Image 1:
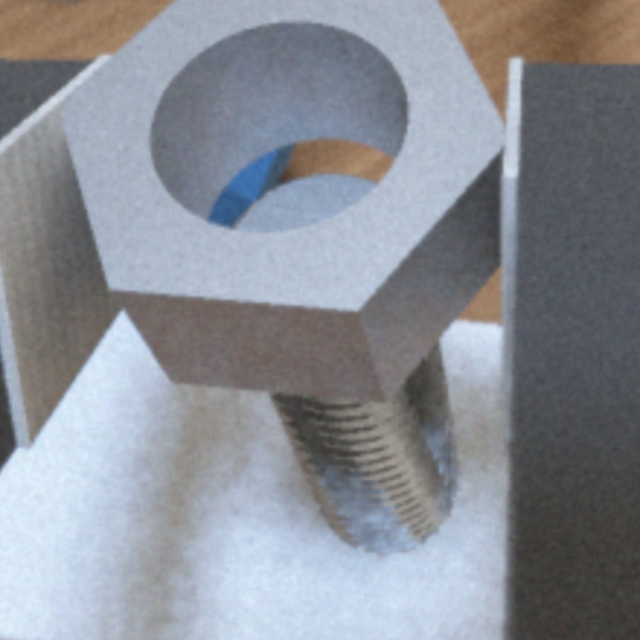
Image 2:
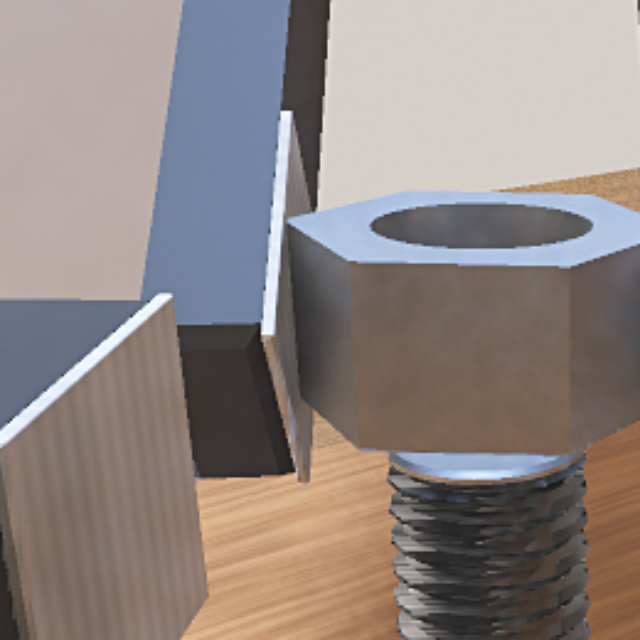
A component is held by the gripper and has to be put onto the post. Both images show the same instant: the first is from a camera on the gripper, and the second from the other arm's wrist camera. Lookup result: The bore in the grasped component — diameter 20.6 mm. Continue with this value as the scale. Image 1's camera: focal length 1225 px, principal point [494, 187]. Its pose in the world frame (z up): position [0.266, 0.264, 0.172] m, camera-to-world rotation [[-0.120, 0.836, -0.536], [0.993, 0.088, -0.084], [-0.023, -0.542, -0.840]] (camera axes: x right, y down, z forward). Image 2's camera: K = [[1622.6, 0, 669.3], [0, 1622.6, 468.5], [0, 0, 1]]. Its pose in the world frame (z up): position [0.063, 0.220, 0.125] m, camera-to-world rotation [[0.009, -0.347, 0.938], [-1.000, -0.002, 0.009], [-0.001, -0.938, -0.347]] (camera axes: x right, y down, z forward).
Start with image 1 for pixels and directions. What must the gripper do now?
It's lined up and straight, so slide it straight on.
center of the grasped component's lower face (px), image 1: [315, 231]
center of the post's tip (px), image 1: [323, 255]
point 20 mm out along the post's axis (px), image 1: [288, 131]
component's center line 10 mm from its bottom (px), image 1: [295, 170]
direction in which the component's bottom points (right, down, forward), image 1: [0.05, 0.54, 0.84]
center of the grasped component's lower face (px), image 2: [485, 398]
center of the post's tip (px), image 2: [485, 439]
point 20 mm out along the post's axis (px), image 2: [477, 236]
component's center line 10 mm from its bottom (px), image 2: [483, 298]
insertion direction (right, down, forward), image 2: [0.00, 0.94, 0.35]
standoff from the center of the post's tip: 4.2 mm
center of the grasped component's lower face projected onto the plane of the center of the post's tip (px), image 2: [487, 439]
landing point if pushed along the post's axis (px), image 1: [322, 254]
